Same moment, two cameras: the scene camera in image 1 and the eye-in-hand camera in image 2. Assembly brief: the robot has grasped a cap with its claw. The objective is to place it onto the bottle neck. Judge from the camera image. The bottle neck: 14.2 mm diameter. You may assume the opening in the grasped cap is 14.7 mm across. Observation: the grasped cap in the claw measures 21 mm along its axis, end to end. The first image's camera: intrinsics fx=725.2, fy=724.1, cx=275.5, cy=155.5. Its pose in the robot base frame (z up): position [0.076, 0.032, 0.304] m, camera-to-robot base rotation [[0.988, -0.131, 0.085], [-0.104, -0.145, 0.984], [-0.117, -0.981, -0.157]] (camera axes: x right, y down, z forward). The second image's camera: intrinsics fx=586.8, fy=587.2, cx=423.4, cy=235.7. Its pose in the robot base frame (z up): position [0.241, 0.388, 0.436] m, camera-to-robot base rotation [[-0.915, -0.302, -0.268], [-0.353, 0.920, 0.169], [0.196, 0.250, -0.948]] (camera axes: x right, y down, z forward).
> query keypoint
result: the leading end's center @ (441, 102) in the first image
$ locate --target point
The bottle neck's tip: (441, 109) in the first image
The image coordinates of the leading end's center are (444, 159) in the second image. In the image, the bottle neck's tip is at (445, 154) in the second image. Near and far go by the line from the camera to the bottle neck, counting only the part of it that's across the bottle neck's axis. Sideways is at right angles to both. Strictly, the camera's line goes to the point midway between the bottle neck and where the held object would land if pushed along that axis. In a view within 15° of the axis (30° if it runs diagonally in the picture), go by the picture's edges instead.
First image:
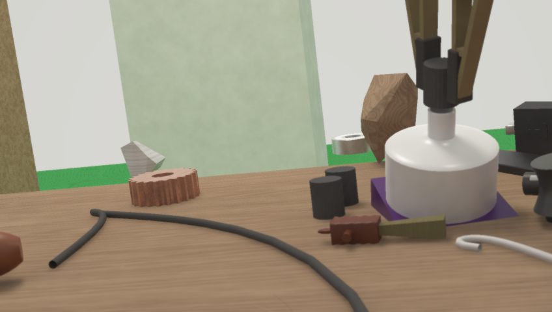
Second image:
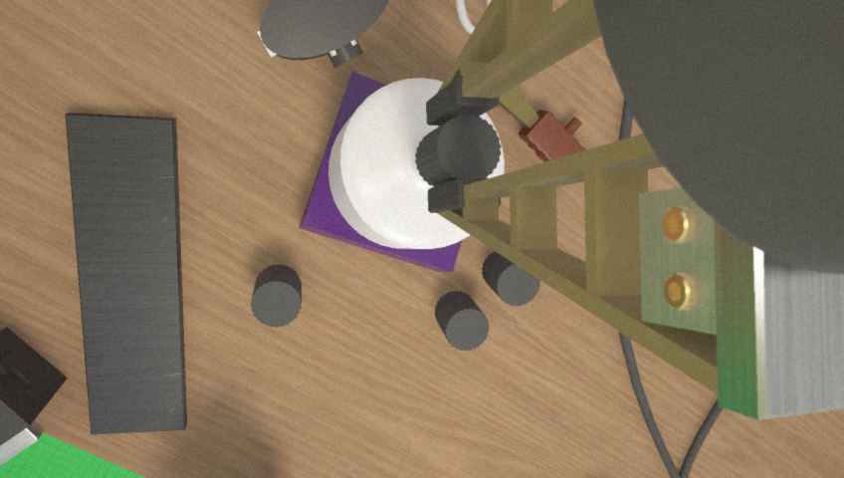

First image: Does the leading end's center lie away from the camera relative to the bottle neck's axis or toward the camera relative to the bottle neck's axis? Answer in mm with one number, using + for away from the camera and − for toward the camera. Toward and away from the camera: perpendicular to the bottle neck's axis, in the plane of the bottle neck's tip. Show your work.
The first image: leading end at (441, 102), bottle neck at (441, 109)
The second image: leading end at (444, 159), bottle neck at (445, 154)
Let g be the gap along the axis, d the offset away from the first image's camera, and s the offset to the right in the first image
s ≈ -0.2 mm
In the first image it looks 3.4 mm out along the axis: 0.93 g + 0.38 d = 3.4
In the second image it looks -1.1 mm out along the axis: 0.35 g - 0.83 d - 0.43 s = -1.1
Solving: g = 2.6 mm, d = 2.5 mm
So: +2.5

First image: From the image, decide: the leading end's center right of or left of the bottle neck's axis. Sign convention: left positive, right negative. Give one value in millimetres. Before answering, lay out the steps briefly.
Leading end at (441, 102), bottle neck at (441, 109)
Gap along the axis ≈ 2.7 mm
Pushed straight on, it lands at (441, 107)
Its miss has a component of 0.4 px left
Scale that way ≈ 2.0 px/mm
Offset = 0.4 / 2.0 = 0.2 mm
So: +0.2
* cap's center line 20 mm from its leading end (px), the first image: (441, 65)
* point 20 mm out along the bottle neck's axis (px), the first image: (442, 72)
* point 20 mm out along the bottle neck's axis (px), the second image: (468, 143)
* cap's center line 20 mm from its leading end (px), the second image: (467, 149)
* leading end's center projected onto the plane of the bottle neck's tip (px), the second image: (441, 160)
